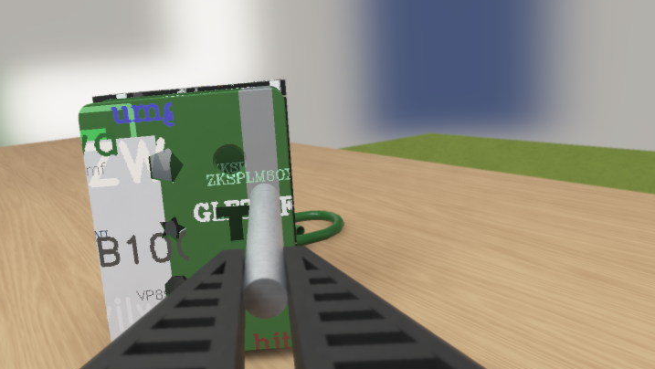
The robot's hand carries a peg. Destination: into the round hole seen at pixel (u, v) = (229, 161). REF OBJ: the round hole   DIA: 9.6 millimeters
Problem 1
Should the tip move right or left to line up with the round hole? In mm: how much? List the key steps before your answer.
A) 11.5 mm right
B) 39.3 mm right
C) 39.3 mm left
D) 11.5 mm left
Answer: Tip at (264, 197), round hole at (229, 161)
Gap along the axis ≈ 30.2 mm
Pushed straight in, it lands at (264, 176)
Its miss has a component of 34.3 px right
Scale that way ≈ 2.99 px/mm
Offset = 34.3 / 2.99 = 11.5 mm
So: D

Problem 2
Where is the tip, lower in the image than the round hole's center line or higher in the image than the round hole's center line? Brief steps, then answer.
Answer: Tip at (264, 197), round hole at (229, 161)
Gap along the axis ≈ 30.2 mm
Pushed straight in, it lands at (264, 176)
Its miss has a component of 15.5 px toward the bottom of the picture
Scale that way ≈ 2.95 px/mm
Offset = 15.5 / 2.95 = 5.3 mm
So: lower

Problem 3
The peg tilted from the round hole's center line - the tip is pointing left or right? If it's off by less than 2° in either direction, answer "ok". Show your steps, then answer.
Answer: Tip at (264, 197)
50 mm back along its center line: (264, 271)
If it were straight, that would be at (265, 254)
The difference has a component of 0.3 px left
At about 5.07 px/mm, that's 0.3 / 5.07 = 0.1 mm
Its back end leans asin(0.1 / 50) = 0° that way
So: ok

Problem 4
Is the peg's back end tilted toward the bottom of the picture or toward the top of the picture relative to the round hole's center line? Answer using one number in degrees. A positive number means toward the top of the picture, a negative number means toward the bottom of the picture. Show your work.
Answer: Tip at (264, 197)
50 mm back along its center line: (264, 271)
If it were straight, that would be at (265, 254)
The difference has a component of 18.1 px toward the bottom of the picture
At about 4.82 px/mm, that's 18.1 / 4.82 = 3.8 mm
Its back end leans asin(3.8 / 50) = 4° that way, so its tip points toward the top of the picture
So: -4

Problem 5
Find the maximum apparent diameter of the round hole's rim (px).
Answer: 29

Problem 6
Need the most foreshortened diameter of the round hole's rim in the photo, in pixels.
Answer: 28

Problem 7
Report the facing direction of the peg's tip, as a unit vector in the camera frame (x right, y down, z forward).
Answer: [0.03, -0.28, 0.96]

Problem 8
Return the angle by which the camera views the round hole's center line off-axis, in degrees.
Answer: 10
